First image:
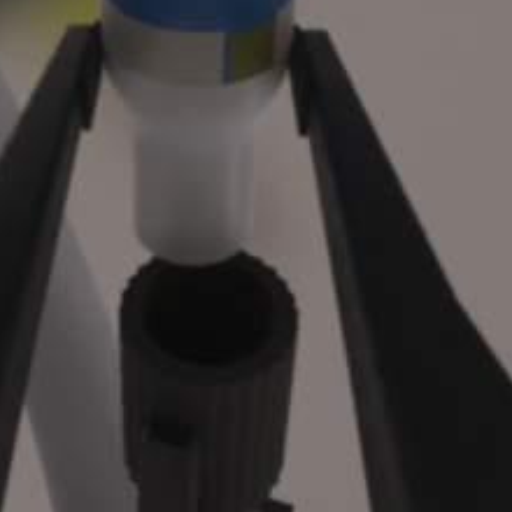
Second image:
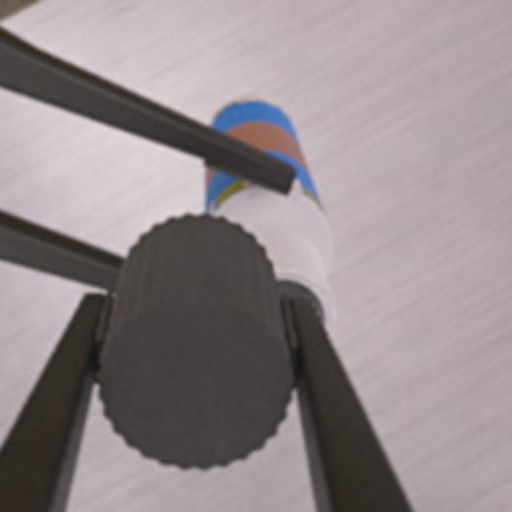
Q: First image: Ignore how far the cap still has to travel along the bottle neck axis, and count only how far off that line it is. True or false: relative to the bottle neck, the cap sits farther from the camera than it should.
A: False
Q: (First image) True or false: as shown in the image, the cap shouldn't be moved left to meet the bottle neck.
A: False
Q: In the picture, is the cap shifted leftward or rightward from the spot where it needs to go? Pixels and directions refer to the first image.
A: It's shifted rightward.
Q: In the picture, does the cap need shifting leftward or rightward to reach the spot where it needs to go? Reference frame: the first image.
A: It needs shifting leftward.
